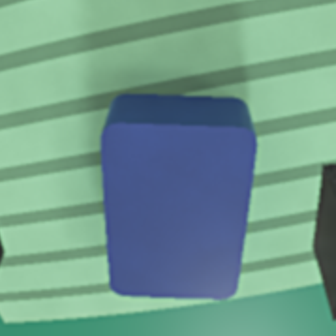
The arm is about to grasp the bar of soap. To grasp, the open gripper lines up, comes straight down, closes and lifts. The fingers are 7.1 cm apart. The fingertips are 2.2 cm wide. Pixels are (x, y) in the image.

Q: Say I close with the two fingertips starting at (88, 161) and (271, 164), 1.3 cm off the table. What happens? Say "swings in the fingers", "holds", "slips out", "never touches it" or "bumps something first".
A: holds
